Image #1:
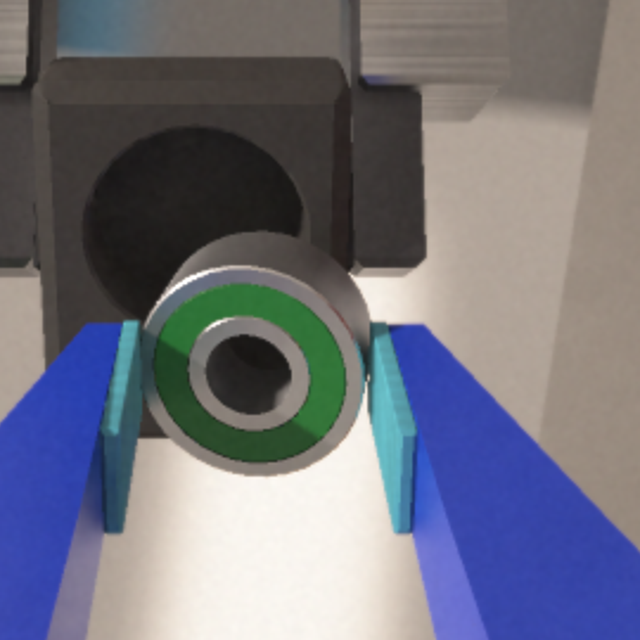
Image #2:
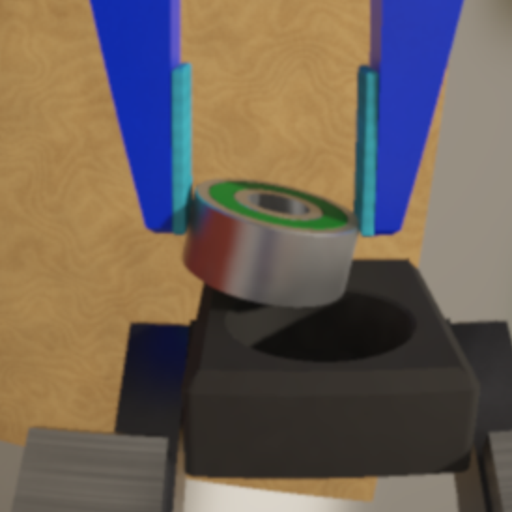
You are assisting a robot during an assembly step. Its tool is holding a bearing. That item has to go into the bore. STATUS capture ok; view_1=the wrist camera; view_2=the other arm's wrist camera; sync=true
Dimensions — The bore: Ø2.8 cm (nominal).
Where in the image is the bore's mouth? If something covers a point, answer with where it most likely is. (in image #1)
(196, 235)
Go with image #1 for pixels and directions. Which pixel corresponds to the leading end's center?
(265, 332)
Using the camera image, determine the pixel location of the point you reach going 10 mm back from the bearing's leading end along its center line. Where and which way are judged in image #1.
(251, 368)
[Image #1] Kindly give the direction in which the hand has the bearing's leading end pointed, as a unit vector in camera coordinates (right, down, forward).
[0.19, -0.27, 0.94]
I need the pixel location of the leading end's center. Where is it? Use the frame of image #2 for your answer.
(263, 271)
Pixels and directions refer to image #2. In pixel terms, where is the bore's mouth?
(321, 319)
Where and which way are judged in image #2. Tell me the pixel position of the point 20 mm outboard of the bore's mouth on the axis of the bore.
(325, 193)
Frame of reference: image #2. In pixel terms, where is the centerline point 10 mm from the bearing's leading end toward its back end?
(276, 214)
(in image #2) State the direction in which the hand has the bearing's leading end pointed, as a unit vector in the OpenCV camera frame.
[-0.21, 0.97, 0.08]
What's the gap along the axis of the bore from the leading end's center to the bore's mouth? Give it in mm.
3.6 mm
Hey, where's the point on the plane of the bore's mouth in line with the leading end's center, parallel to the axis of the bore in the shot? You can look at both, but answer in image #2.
(263, 291)
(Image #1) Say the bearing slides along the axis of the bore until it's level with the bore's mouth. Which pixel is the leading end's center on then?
(265, 320)
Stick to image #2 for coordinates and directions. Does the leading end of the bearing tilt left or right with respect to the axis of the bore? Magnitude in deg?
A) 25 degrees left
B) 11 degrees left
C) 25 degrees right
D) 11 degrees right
B
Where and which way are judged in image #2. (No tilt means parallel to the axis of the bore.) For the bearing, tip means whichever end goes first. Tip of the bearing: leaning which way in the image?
Left
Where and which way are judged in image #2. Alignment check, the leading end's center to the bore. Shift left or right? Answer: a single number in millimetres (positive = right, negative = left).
+9.2
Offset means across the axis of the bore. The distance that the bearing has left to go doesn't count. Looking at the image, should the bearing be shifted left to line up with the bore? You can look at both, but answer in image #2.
No
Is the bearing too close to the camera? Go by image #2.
No.
